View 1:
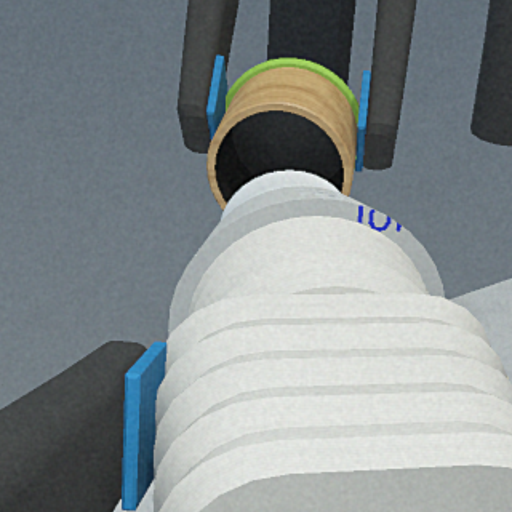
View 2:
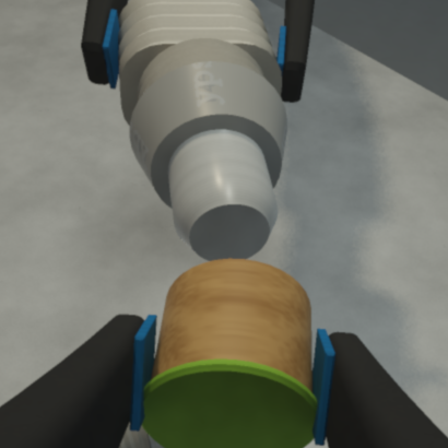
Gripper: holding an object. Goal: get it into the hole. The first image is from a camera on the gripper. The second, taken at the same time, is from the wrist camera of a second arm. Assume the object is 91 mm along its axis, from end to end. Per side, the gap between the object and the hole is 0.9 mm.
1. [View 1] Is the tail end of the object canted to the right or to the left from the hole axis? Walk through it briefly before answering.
Tip at (284, 221)
50 mm back along its center line: (321, 369)
If it were straight, that would be at (245, 369)
The difference has a component of 72.9 px to the right
At about 7.28 px/mm, that's 72.9 / 7.28 = 10.0 mm
Its tail end leans asin(10.0 / 50) = 12° that way, so its tip points to the left
Final answer: right
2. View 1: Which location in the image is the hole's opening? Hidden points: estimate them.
(279, 173)
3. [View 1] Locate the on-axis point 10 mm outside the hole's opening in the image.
(273, 193)
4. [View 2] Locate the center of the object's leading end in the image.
(229, 235)
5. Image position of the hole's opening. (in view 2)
(238, 309)
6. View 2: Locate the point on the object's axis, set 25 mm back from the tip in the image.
(216, 165)
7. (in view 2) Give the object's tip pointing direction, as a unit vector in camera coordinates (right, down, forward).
[0.17, 0.73, -0.66]
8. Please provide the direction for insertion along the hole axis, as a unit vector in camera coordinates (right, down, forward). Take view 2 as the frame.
[-0.04, 0.73, -0.69]
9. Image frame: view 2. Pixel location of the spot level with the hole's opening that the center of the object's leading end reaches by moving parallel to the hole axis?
(221, 308)
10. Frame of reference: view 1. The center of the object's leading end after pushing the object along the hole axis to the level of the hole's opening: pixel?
(296, 176)
